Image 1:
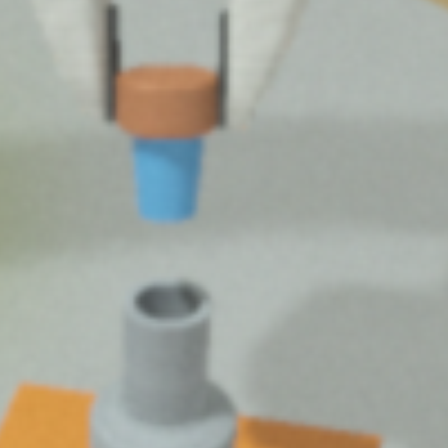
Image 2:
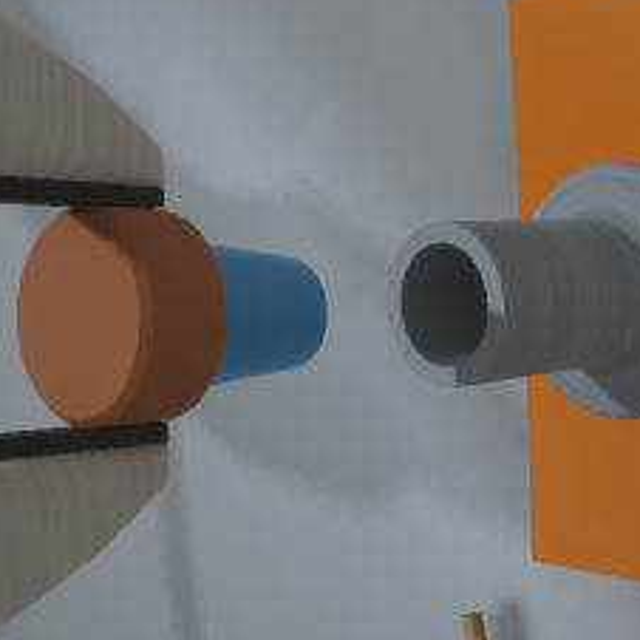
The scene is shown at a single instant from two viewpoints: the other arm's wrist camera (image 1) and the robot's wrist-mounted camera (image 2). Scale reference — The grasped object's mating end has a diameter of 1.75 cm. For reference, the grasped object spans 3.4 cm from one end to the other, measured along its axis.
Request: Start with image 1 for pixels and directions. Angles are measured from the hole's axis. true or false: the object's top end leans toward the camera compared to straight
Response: false
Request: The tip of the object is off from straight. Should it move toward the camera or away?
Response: away
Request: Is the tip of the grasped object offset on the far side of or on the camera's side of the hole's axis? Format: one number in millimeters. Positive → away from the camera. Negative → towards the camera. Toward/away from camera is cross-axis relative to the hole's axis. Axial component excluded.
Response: -0.6
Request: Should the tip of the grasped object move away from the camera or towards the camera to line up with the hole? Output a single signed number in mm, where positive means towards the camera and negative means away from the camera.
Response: -0.6
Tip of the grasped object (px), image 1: [167, 212]
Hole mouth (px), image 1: [167, 301]
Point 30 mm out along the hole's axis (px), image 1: [170, 202]
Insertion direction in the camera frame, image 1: [-0.02, 0.76, 0.65]
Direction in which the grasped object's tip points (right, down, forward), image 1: [0.00, 0.87, 0.50]
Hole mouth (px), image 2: [442, 305]
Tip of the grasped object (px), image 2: [285, 313]
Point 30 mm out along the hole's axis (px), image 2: [273, 319]
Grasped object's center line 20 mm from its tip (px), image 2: [168, 315]
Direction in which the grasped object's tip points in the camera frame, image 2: [0.61, -0.01, 0.79]
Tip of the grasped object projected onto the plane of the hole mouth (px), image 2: [438, 300]
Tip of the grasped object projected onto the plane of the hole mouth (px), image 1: [164, 303]
